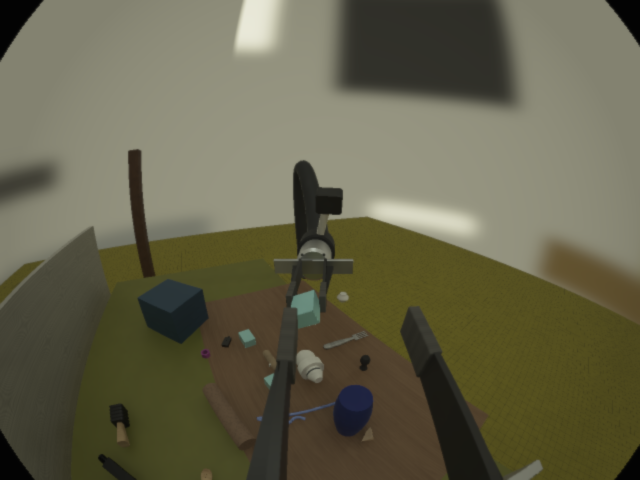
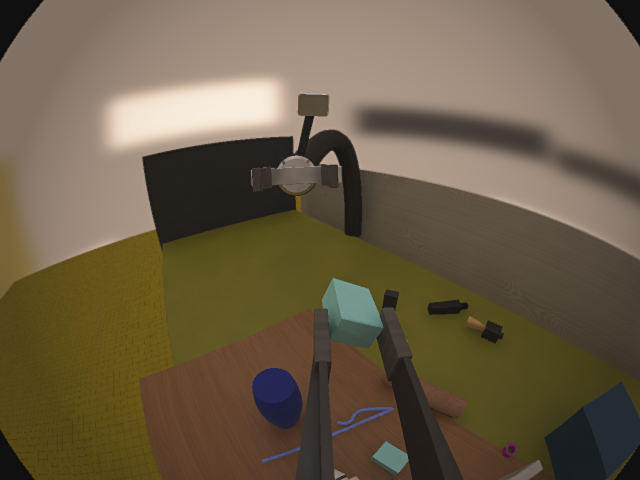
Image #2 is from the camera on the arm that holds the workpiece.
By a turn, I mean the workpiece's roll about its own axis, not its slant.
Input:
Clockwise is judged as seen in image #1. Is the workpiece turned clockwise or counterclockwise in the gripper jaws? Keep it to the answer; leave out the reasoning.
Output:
Counterclockwise
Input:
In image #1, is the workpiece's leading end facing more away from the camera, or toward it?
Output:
Toward
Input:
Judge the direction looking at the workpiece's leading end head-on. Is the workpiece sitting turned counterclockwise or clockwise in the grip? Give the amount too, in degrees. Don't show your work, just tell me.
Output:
Counterclockwise, 20 degrees
